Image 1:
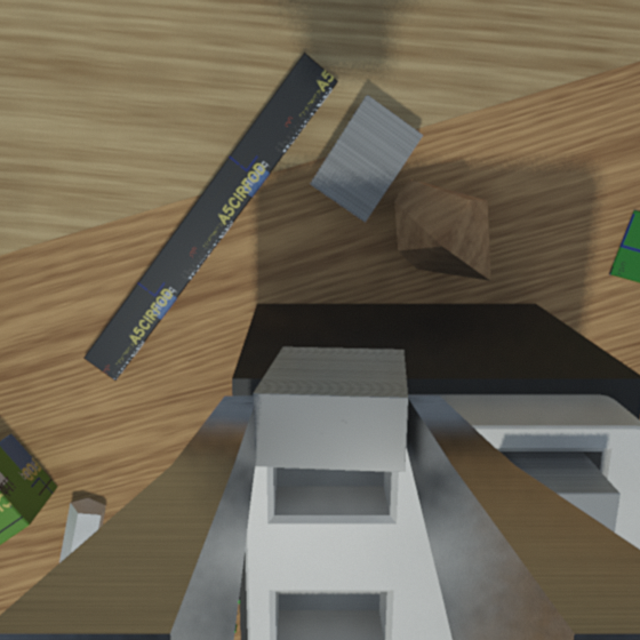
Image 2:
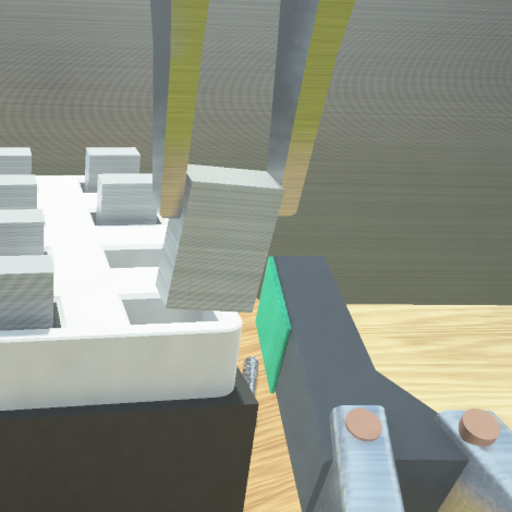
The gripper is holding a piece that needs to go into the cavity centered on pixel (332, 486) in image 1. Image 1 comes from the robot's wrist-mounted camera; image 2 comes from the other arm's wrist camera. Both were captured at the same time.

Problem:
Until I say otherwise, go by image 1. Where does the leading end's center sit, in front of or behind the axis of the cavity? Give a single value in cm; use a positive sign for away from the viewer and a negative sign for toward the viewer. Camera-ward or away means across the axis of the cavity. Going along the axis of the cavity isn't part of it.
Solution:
-3.87
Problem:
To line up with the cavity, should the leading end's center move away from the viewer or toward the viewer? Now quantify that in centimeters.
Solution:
3.87 cm away
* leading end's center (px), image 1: (342, 377)
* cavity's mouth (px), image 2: (169, 306)
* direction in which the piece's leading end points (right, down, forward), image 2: [-0.15, 0.92, 0.37]
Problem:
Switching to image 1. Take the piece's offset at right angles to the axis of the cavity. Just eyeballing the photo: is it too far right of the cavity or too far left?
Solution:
It's too far right.
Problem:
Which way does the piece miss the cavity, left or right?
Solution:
right
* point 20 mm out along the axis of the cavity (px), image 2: (174, 258)
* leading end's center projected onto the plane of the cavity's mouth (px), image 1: (338, 350)
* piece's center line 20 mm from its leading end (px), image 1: (337, 401)
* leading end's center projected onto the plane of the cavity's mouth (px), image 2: (195, 367)
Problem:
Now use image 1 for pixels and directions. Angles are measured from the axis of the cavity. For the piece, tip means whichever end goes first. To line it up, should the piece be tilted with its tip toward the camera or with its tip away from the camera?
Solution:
Tilt it 3° with its tip toward the camera.
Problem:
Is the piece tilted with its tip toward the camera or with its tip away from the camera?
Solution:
It's tilted 3° with its tip away from the camera.
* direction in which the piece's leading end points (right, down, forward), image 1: [0.10, -0.28, 0.95]
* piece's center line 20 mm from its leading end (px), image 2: (216, 241)
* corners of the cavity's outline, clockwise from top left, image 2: (121, 295), (204, 292), (220, 318), (131, 322)
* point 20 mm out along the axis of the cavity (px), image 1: (334, 519)
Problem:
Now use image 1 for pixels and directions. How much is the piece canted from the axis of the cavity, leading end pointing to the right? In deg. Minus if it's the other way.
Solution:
5
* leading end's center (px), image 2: (202, 298)
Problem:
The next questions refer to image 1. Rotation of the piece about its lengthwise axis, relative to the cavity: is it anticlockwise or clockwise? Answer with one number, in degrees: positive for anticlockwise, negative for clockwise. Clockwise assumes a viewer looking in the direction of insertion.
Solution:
0
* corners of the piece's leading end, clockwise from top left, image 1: (283, 346), (403, 349), (401, 408), (283, 405)
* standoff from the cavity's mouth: 2.52 cm
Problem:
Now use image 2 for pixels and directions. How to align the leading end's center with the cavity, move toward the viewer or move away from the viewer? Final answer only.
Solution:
away
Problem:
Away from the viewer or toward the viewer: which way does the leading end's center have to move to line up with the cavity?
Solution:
away
